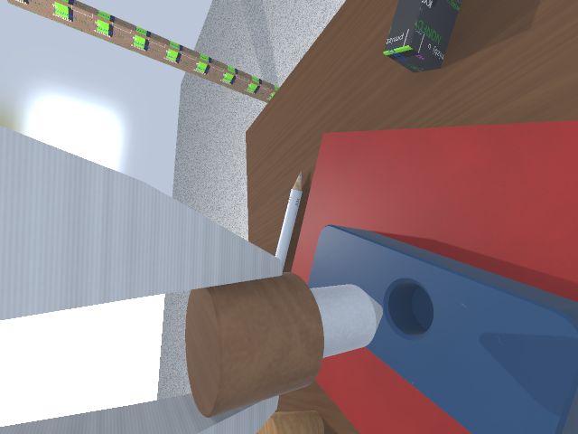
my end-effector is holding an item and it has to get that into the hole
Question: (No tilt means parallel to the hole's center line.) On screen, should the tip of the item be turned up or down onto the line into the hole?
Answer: down
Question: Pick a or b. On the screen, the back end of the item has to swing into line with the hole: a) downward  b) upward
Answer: b
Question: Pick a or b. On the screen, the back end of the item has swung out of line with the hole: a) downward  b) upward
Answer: a
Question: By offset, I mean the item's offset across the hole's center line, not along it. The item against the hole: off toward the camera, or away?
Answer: toward the camera
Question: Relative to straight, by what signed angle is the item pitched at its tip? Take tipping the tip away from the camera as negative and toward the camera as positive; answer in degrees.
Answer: +2°
